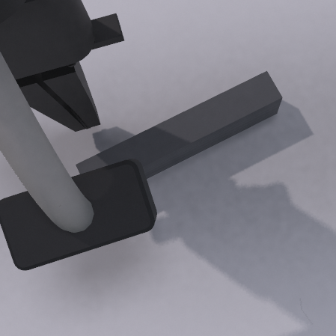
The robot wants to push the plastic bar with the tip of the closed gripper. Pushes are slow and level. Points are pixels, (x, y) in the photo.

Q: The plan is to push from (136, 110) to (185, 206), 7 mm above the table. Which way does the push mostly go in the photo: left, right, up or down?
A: down

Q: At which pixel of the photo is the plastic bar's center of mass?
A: (182, 137)

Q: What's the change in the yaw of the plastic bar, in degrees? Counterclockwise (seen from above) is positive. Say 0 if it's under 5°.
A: 45
